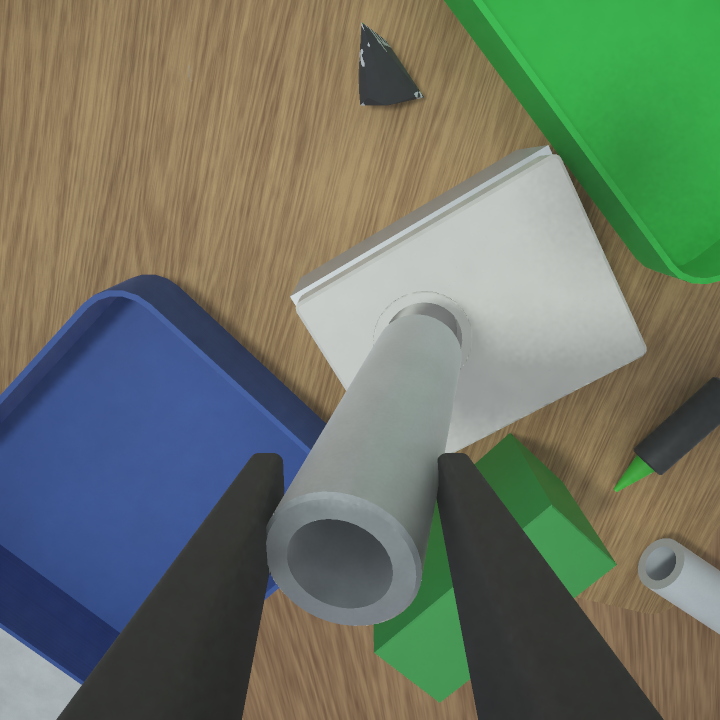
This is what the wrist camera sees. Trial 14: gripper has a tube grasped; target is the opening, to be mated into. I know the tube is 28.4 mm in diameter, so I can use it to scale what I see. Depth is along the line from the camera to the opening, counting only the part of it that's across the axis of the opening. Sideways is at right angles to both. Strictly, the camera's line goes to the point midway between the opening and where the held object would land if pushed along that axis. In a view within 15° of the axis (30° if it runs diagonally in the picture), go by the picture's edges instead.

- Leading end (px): [417, 356]
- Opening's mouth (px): [423, 340]
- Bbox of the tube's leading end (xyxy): [375, 314, 461, 395]
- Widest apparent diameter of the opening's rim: 79 px
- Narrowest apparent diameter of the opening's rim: 74 px
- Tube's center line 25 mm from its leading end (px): [406, 386]
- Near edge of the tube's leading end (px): [404, 316]
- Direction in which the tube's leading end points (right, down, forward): [0.22, -0.36, 0.90]
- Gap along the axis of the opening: 0.0286 m
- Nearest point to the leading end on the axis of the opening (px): [432, 364]
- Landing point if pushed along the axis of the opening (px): [410, 333]
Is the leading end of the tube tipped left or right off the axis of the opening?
Right
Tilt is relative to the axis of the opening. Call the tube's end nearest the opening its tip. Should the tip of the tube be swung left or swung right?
It should be swung left.
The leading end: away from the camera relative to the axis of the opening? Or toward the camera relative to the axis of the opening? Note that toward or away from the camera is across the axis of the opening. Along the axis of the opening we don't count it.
Toward
